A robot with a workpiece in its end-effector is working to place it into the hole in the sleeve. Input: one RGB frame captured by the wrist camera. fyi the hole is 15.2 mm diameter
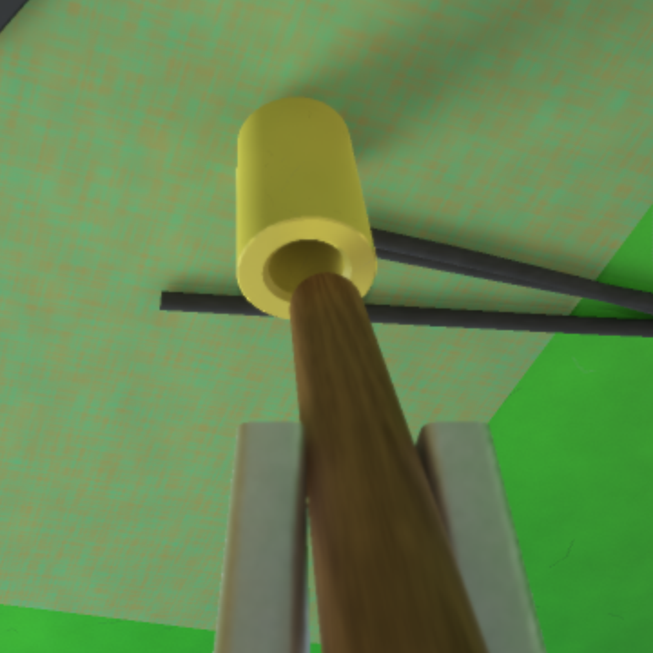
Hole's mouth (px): x=307, y=272
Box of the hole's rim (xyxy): [268, 243, 345, 299]
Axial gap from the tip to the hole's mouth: 5.1 mm
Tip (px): x=326, y=308
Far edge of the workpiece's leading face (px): x=331, y=344

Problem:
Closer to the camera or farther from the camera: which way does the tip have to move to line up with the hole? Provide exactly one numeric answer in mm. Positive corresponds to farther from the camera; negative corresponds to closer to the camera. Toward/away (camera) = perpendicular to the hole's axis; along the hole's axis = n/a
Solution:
-5.0

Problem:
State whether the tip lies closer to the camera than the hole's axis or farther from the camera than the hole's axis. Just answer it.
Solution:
Farther
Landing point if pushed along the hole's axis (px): x=323, y=288
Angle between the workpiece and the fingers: 41.1 degrees
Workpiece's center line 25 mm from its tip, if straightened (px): x=341, y=425
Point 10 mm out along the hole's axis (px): x=311, y=311

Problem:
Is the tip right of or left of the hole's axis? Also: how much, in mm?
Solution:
2.9 mm right

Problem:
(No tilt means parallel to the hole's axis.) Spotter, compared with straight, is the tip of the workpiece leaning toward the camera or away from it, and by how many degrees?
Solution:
Away from the camera, 26.0°

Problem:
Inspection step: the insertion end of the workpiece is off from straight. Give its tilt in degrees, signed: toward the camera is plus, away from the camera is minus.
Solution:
-26.0°
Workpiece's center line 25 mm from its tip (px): x=339, y=368
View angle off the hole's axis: 45.2 degrees
